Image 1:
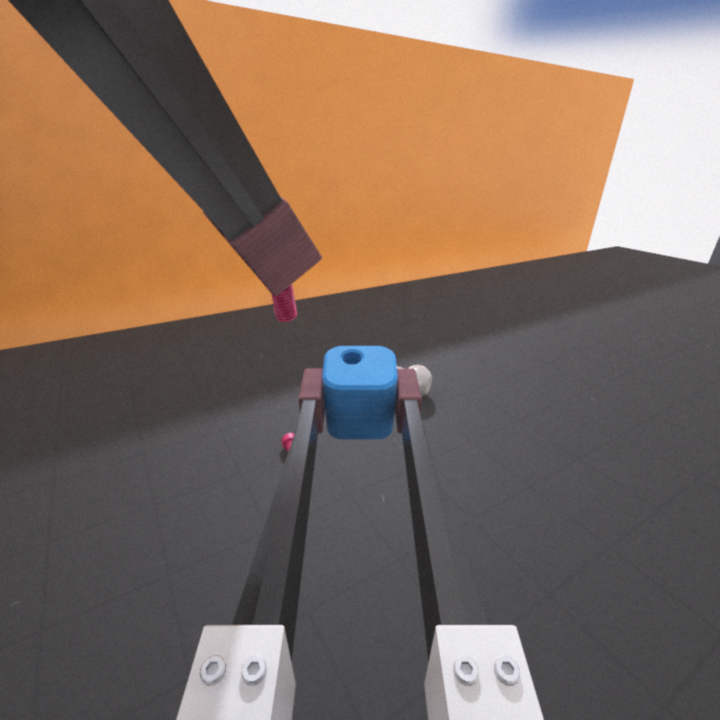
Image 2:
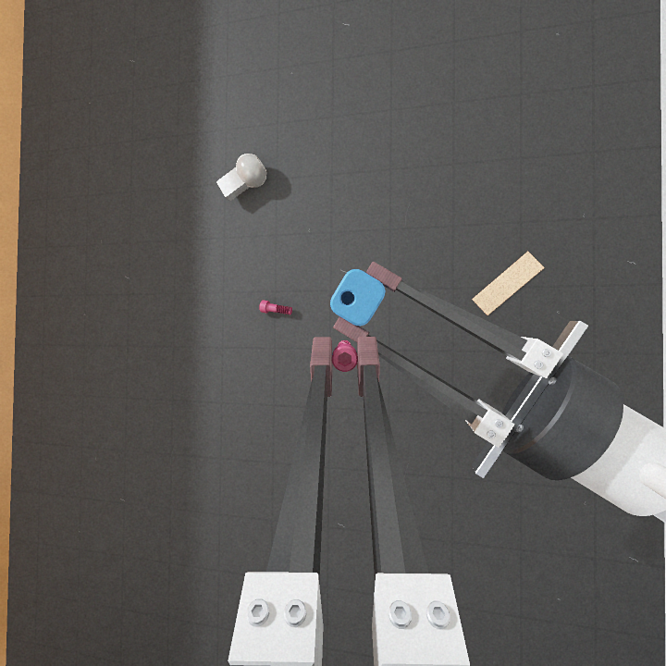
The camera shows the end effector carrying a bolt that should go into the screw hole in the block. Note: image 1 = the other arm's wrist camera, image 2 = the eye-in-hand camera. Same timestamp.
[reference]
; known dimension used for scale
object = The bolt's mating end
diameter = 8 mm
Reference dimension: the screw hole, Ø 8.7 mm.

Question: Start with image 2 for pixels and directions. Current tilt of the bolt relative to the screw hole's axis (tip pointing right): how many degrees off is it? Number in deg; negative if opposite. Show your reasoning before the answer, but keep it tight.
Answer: Tip at [344, 347]
30 mm back along its center line: [344, 358]
If it were straight, that would be at [344, 356]
The difference has a component of 0.1 px right
At about 2.12 px/mm, that's 0.1 / 2.12 = 0.0 mm
Its rear end leans asin(0.0 / 30) = 0° that way
=> 0

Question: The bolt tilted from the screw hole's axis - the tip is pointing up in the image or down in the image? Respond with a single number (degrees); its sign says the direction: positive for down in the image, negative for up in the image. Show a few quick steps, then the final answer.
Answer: Tip at [344, 347]
30 mm back along its center line: [344, 358]
If it were straight, that would be at [344, 356]
The difference has a component of 1.9 px down in the image
At about 2.09 px/mm, that's 1.9 / 2.09 = 0.9 mm
Its rear end leans asin(0.9 / 30) = 2° that way, so its tip points up in the image
=> -2

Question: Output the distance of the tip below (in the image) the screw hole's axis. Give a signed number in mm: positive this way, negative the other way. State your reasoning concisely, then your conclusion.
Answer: Tip at [344, 347], screw hole at [347, 298]
Gap along the axis ≈ 29.4 mm
Pushed straight in, it lands at [344, 340]
Its miss has a component of 41.9 px down in the image
Scale that way ≈ 1.6 px/mm
Offset = 41.9 / 1.6 = 26.2 mm
=> +26.2

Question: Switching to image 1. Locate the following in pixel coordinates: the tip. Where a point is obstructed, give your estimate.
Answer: [286, 316]

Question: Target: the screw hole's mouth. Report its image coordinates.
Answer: [352, 356]

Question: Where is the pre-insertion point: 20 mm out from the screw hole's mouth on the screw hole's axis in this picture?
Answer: [351, 318]

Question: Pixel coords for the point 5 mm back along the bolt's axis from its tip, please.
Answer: [284, 304]

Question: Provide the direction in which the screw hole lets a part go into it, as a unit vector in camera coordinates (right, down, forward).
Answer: [0.00, 0.76, 0.65]

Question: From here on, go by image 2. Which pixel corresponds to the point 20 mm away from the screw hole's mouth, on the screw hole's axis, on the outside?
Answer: [348, 299]

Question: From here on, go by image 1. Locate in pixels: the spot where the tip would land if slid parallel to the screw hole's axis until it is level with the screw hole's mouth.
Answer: [294, 374]

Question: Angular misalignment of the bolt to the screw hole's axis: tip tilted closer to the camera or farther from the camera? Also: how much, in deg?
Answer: Farther, 1 deg
